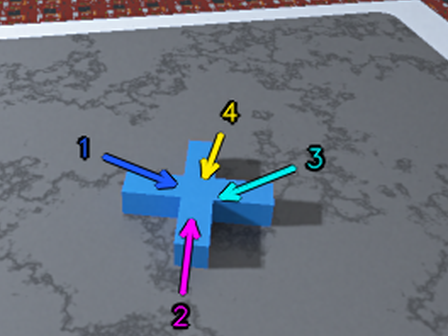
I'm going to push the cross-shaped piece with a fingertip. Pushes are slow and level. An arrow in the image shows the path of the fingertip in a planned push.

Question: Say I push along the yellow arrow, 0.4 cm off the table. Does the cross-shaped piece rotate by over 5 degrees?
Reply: No

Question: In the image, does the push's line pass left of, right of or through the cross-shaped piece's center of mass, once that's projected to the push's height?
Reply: Through it

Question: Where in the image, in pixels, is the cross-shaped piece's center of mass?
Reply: (197, 198)

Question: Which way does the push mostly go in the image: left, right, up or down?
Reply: down

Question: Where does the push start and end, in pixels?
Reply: From (220, 135) to (205, 176)
